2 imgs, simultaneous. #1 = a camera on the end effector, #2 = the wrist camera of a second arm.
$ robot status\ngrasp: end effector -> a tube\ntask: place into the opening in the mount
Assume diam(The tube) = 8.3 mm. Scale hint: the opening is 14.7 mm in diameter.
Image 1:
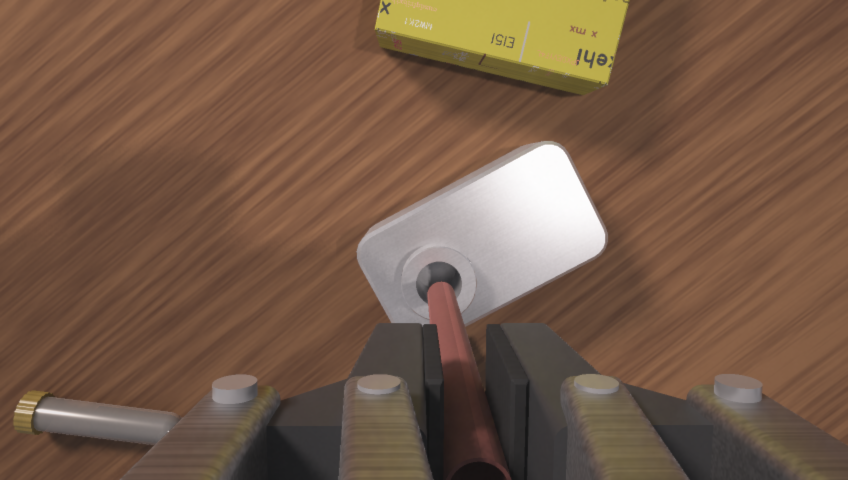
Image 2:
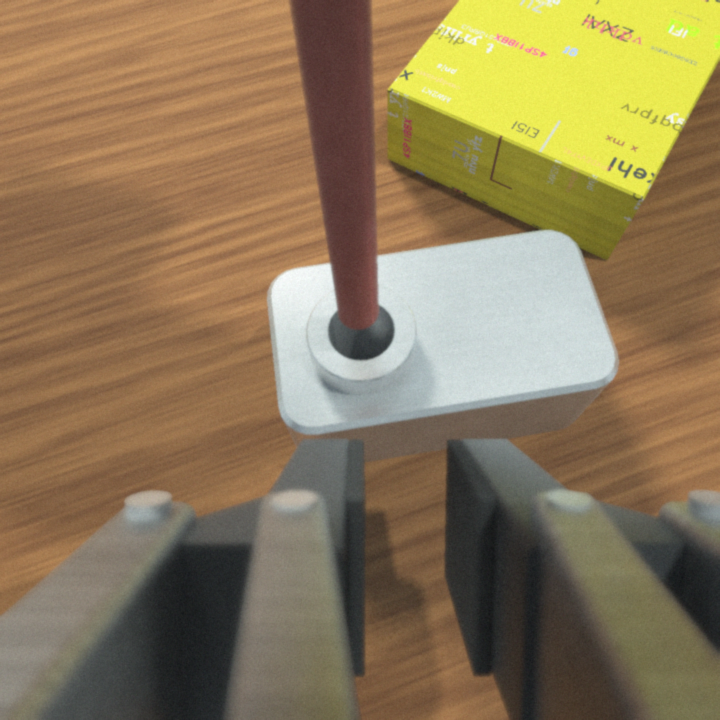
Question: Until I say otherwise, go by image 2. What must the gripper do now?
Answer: It's lined up and straight, so push it straight in.
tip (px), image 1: (441, 295)
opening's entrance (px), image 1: (439, 284)
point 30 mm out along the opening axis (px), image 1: (443, 305)
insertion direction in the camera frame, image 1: [-0.01, -0.12, 0.99]
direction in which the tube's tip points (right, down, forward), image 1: [-0.01, -0.12, 0.99]
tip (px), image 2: (358, 311)
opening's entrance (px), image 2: (361, 329)
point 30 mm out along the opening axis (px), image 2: (354, 253)
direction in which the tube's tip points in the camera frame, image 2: [0.03, 0.41, 0.91]
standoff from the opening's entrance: 11.0 mm
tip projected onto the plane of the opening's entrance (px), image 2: (360, 334)
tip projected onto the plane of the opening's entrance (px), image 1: (439, 287)
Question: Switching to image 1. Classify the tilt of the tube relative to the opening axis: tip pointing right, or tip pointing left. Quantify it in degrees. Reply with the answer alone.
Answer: 0°
